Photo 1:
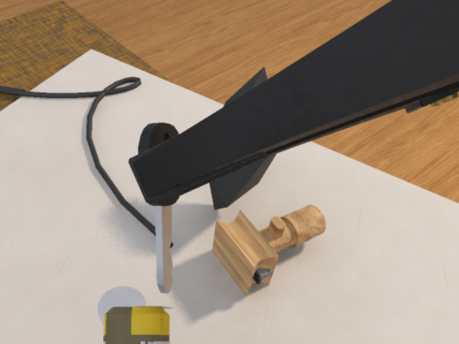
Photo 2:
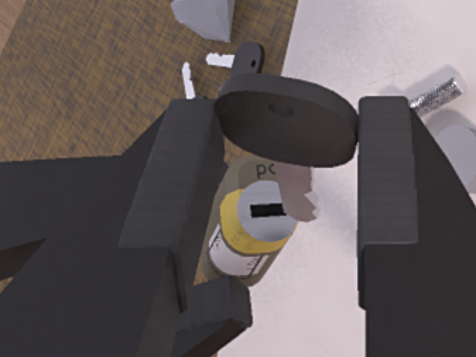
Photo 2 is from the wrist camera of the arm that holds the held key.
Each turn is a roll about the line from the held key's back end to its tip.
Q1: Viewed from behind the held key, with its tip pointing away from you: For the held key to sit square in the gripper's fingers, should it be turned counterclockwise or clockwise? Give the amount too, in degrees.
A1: 12° counterclockwise
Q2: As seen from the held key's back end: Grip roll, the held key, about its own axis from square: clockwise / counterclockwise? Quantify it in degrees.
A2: 12° clockwise
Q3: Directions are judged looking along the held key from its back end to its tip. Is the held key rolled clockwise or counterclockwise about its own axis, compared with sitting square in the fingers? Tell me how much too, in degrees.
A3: 12° clockwise
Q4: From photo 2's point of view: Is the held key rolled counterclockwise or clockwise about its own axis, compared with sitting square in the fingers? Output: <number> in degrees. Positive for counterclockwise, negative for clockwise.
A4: -12
